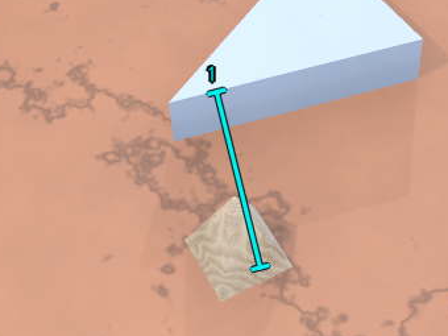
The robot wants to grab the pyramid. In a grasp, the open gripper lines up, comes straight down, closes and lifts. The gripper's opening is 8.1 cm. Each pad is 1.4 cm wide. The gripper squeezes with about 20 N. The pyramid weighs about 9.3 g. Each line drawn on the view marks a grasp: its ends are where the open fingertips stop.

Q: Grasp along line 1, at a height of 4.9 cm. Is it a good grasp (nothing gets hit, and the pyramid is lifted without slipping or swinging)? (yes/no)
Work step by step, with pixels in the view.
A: Open fingertips: [216, 91] and [260, 267]
Way in: clear.
Between the pads: nothing. They close 0.7 cm short of it.
Answer: no
